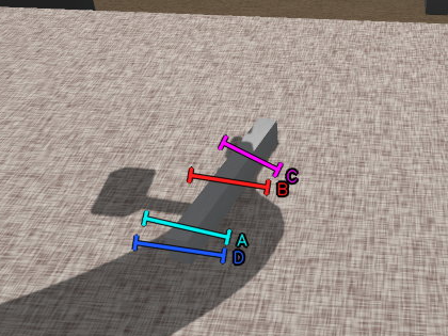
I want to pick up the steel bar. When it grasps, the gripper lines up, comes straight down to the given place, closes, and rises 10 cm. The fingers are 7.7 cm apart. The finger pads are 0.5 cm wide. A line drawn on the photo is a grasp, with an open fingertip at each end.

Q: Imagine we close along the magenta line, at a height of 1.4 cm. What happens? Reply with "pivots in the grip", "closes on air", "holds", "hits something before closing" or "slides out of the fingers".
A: pivots in the grip
